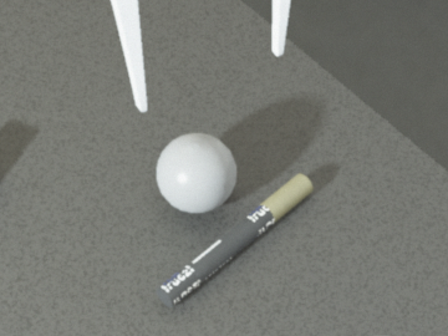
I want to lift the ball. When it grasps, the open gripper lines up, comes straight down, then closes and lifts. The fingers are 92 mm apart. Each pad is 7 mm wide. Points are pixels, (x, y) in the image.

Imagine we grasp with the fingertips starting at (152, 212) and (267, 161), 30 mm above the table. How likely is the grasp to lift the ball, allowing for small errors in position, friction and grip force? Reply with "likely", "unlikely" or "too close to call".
too close to call
